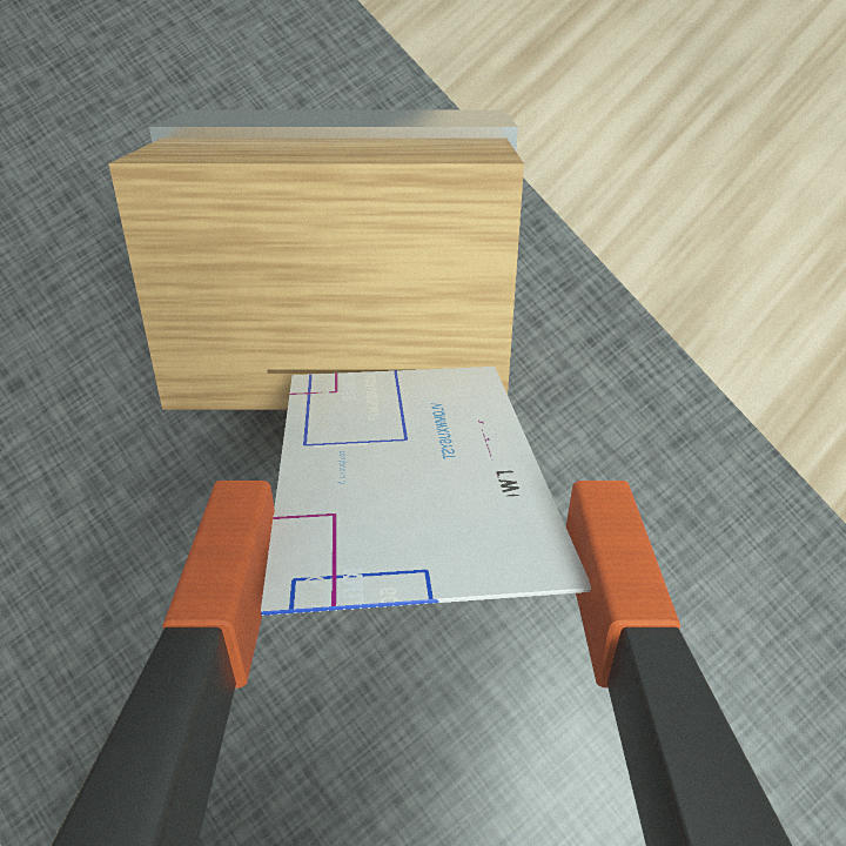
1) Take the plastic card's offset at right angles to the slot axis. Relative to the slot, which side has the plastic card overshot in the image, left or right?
Right
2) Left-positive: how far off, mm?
-7.5 mm
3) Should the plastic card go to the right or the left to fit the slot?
It should go to the left.
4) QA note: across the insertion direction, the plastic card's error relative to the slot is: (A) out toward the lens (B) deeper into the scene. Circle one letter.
A
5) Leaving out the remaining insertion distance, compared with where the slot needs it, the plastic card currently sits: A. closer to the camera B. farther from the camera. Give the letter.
A
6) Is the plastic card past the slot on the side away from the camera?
No
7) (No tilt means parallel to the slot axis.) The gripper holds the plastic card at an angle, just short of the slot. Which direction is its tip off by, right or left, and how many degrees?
Left, 6 degrees
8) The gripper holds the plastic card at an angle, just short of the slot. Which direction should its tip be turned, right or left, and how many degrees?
Right, 6 degrees
